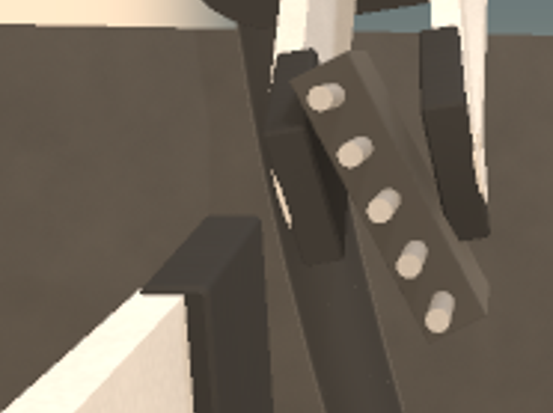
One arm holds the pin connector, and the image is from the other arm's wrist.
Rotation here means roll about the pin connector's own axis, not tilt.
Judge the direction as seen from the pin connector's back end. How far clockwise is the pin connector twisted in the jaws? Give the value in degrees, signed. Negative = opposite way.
+18.0
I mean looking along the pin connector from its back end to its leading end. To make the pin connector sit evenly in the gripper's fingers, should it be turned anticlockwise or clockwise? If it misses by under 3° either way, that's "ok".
anticlockwise
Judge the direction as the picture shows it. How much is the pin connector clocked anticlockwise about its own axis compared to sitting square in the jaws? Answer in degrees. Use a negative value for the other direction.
+18.0
